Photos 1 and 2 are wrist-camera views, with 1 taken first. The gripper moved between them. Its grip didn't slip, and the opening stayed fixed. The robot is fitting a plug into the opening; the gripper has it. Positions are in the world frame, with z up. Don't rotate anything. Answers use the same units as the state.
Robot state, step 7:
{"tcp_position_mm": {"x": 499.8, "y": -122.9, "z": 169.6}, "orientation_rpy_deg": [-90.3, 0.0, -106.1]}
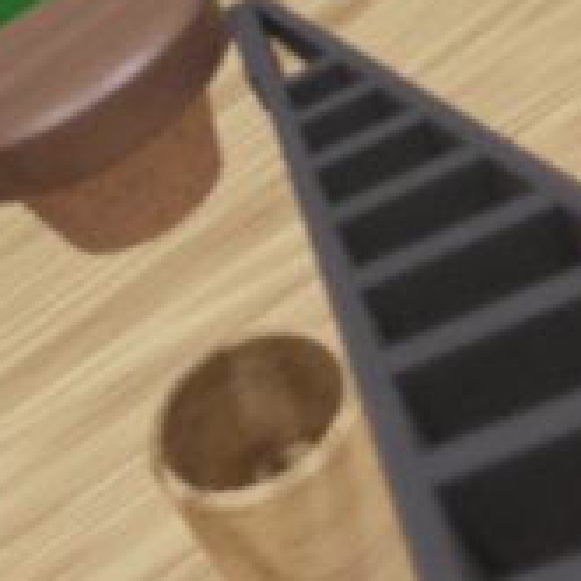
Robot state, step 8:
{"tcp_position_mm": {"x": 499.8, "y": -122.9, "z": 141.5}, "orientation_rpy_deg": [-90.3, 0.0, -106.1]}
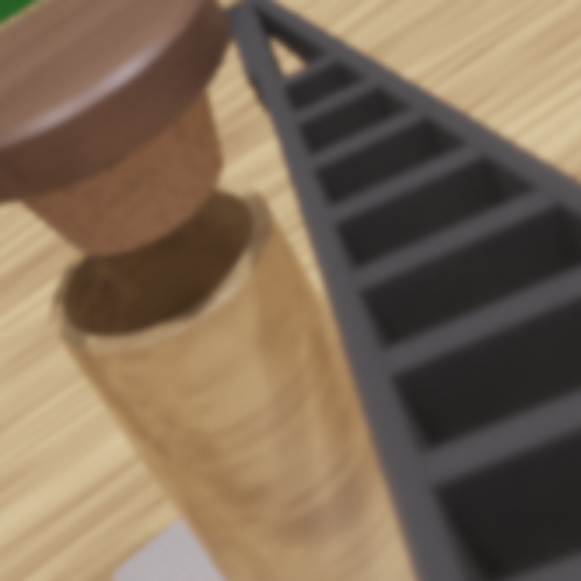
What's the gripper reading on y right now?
-122.9 mm

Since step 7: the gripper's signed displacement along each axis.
{"x": 0.0, "y": 0.0, "z": -28.1}
